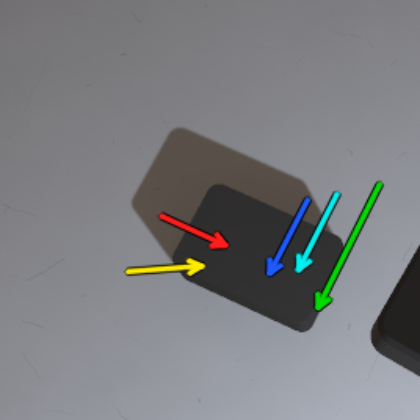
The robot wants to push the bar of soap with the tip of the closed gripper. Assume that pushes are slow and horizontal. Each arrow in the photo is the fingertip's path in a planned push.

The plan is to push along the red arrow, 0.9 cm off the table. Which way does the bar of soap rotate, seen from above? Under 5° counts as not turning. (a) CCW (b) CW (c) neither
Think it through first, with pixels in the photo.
The push goes from (161, 216) to (225, 245).
In the photo, it goes mostly right.
The center of mass is at (260, 258).
The push's line passes through the center of mass.
Pushing right, through the center of mass, slides it with almost no turn.
Answer: c
